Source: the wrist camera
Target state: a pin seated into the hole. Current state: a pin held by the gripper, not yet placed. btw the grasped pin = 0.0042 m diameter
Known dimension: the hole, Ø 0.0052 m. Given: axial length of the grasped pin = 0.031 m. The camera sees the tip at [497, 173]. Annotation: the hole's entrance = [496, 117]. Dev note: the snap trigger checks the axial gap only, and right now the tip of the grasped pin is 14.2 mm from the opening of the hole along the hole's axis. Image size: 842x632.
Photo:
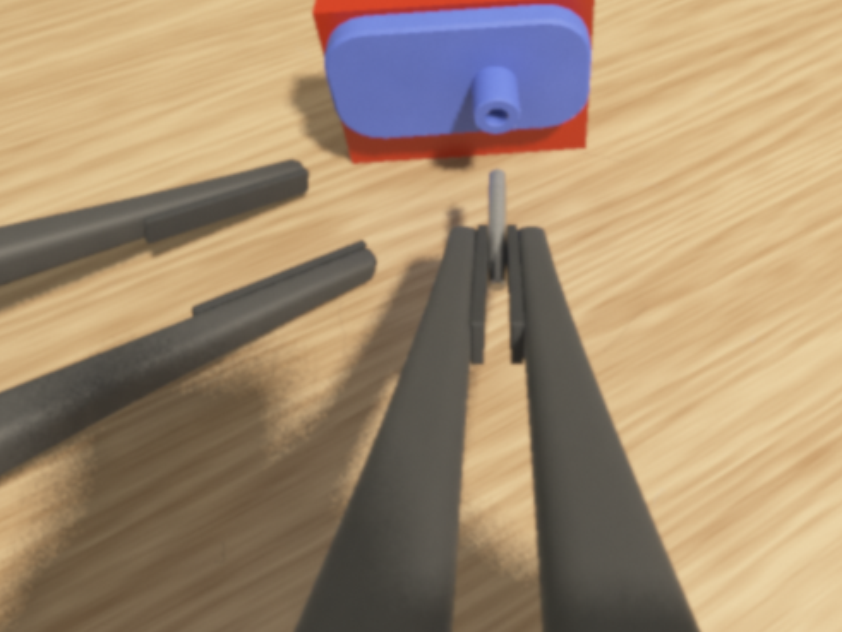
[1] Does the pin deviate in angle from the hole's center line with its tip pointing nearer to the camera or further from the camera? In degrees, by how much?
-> 0°
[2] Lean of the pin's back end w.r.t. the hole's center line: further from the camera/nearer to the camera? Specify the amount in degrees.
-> 0°
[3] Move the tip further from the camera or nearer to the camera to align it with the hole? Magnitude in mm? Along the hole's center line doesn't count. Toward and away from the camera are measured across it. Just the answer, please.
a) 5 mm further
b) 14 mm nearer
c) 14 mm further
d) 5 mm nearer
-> d
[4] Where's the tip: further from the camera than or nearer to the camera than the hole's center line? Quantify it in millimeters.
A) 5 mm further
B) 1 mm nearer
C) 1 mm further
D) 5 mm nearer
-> A
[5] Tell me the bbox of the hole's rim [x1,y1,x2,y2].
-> [486, 109, 507, 125]
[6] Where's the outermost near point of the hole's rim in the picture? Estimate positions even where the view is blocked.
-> [496, 109]
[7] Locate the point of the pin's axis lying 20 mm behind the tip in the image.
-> [497, 243]
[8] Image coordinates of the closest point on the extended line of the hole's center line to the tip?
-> [499, 159]
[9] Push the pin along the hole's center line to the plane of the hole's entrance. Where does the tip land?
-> [494, 130]
